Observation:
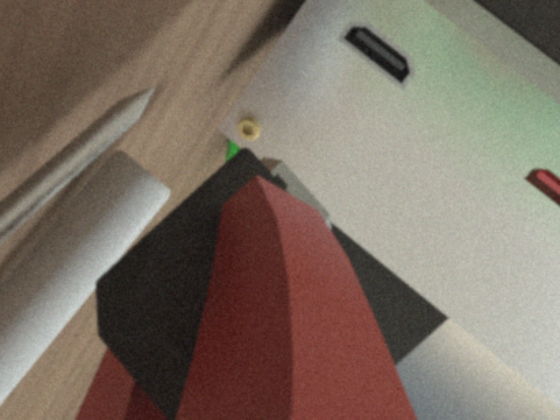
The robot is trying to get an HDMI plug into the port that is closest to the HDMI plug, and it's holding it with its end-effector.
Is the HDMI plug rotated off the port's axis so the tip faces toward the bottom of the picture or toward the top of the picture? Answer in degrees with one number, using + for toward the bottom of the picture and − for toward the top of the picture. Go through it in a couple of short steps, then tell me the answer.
Tip at (295, 196)
30 mm back along its center line: (205, 304)
If it were straight, that would be at (196, 325)
The difference has a component of 22.3 px toward the top of the picture
At about 8.1 px/mm, that's 22.3 / 8.1 = 2.8 mm
Its rear end leans asin(2.8 / 30) = 5° that way, so its tip points toward the bottom of the picture
Final answer: 5
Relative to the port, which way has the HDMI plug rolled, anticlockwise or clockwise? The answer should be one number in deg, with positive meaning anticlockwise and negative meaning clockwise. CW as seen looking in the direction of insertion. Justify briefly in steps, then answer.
Across its tip, its midline runs from (262, 157) to (329, 234)
Matched to the port, that would run from (256, 163) to (335, 229)
So it's rolled about 10° clockwise
Final answer: -10
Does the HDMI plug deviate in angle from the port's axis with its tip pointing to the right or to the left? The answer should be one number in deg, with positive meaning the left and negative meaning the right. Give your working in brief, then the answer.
Tip at (295, 196)
30 mm back along its center line: (205, 304)
If it were straight, that would be at (196, 325)
The difference has a component of 9.8 px to the right
At about 8.46 px/mm, that's 9.8 / 8.46 = 1.2 mm
Its rear end leans asin(1.2 / 30) = 2° that way, so its tip points to the left
Final answer: 2
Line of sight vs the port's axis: 26°
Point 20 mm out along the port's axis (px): (347, 89)
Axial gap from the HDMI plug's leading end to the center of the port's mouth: 58.3 mm
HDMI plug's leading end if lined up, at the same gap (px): (261, 190)
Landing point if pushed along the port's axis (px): (404, 54)
